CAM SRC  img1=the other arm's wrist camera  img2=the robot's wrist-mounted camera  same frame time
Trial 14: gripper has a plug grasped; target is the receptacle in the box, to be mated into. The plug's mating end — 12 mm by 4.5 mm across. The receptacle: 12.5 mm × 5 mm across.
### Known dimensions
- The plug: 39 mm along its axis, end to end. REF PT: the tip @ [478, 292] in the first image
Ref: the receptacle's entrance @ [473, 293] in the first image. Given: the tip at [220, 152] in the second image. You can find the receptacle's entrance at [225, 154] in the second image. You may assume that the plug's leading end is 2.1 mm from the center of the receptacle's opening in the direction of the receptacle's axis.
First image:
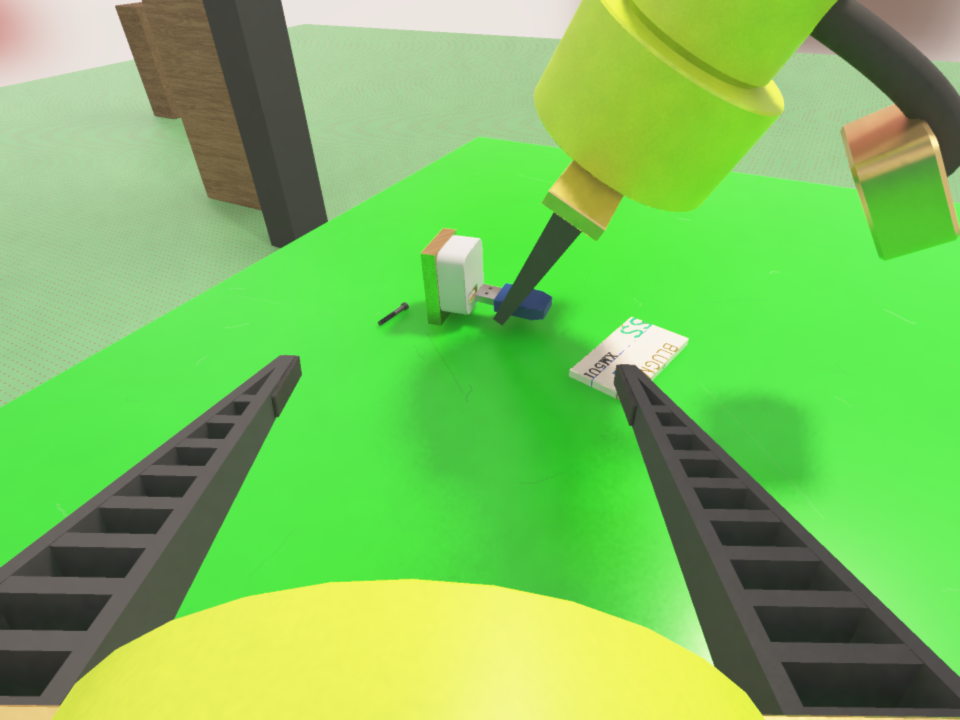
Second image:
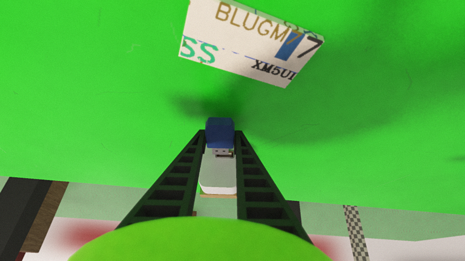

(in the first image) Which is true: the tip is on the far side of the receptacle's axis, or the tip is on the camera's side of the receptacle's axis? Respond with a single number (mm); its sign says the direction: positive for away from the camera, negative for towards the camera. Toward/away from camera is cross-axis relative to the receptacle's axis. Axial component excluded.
3
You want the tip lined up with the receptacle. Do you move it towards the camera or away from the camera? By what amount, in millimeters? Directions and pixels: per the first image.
towards, 3 mm
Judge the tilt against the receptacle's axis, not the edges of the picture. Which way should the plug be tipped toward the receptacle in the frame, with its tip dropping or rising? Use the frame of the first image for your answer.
dropping
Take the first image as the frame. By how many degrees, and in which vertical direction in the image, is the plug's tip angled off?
4° up
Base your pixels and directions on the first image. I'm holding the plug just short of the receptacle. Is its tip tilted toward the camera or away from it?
Away from the camera.
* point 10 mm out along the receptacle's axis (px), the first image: [490, 296]
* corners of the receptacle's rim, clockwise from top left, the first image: [476, 284], [477, 292], [469, 303], [468, 295]
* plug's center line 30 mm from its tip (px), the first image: [531, 304]
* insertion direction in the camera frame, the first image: [-0.95, -0.17, 0.26]
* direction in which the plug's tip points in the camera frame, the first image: [-0.93, -0.24, 0.29]
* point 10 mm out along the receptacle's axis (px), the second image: [224, 147]
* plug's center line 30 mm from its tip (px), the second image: [220, 129]
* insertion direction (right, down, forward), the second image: [0.03, 0.53, 0.85]
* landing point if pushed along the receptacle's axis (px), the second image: [220, 153]
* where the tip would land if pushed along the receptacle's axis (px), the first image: [475, 291]
